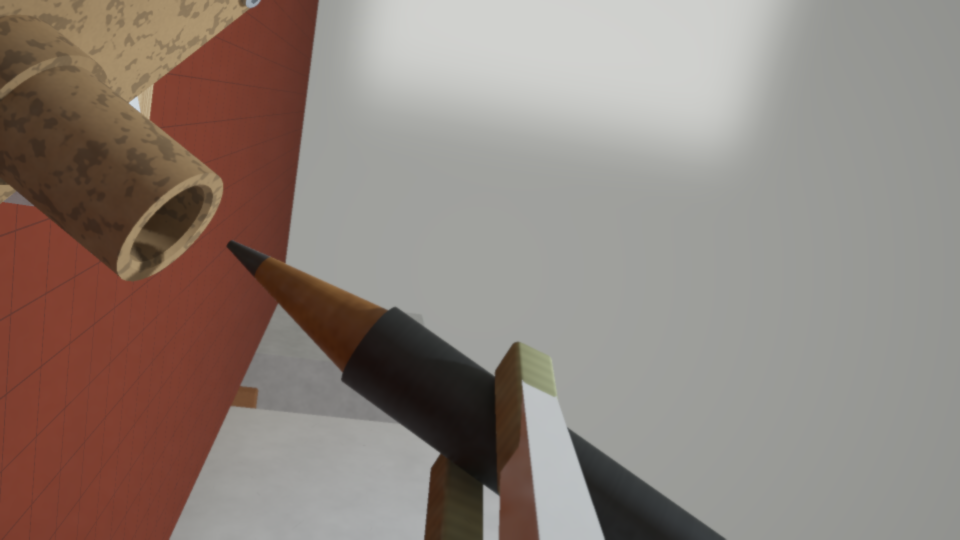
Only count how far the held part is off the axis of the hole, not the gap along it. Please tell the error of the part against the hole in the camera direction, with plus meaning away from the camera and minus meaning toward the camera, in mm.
+7.3 mm

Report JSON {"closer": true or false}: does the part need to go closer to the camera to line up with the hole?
{"closer": true}

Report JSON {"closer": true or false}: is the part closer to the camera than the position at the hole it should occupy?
{"closer": false}

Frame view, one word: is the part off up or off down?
up

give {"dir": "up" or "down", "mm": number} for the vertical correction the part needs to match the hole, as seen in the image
{"dir": "down", "mm": 4.1}

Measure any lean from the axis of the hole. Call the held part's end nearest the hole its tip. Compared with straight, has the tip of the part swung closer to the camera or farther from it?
farther

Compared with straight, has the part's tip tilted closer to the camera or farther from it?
Farther from the camera.

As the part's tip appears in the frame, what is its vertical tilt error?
Tip tilted down
